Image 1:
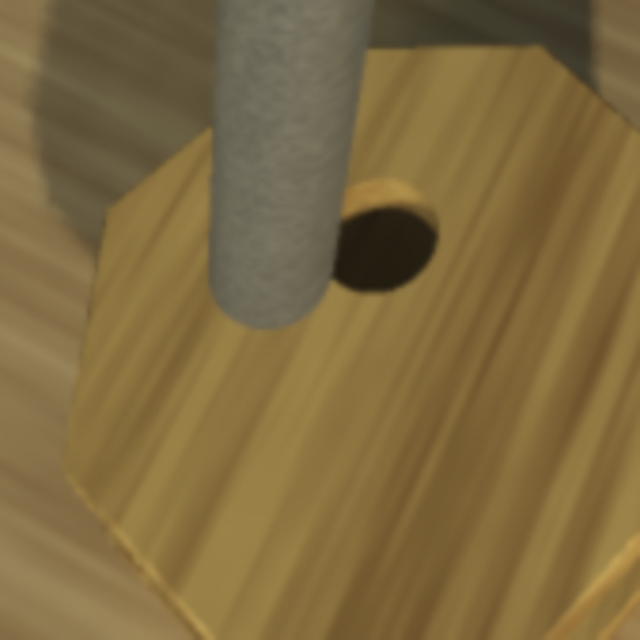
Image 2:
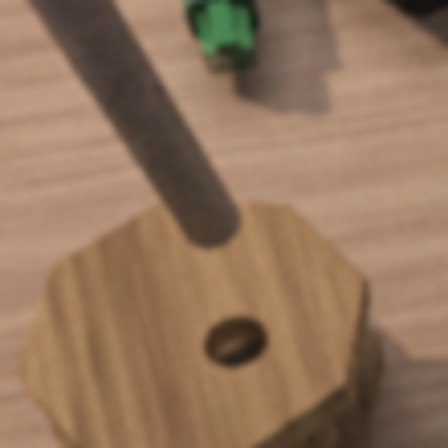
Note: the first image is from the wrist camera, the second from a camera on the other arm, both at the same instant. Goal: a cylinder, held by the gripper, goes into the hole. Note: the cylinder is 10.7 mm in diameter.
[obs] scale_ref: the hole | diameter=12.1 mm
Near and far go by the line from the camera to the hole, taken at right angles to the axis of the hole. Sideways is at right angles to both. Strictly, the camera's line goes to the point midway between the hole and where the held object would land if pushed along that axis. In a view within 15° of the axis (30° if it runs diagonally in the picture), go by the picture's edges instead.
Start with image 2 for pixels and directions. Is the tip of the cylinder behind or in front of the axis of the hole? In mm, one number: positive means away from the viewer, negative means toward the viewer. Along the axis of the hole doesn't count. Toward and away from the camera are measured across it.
12

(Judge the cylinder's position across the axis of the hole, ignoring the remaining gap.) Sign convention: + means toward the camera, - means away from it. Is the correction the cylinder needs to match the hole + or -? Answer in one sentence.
The correction is +.

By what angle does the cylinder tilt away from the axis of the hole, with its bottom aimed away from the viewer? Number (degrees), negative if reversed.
3.2

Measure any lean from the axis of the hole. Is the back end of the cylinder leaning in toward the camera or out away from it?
toward

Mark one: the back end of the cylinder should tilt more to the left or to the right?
right

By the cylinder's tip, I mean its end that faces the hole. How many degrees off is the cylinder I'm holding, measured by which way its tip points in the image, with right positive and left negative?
8.8°
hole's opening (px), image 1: (377, 235)
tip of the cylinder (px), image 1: (270, 270)
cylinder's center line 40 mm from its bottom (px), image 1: (291, 48)
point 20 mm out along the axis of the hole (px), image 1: (359, 144)
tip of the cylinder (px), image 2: (213, 224)
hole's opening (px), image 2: (236, 341)
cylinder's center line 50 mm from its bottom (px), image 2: (85, 22)
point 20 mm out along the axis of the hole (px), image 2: (209, 270)
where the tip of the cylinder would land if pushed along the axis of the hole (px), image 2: (235, 287)
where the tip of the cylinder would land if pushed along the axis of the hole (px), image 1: (294, 343)
